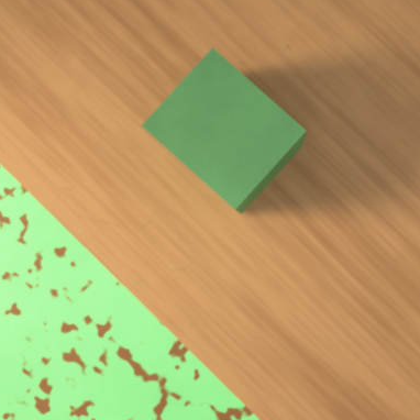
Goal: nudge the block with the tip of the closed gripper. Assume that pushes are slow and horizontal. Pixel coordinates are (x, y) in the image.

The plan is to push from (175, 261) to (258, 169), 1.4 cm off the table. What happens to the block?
It slides, and turns counterclockwise by about 40° (seen from above).
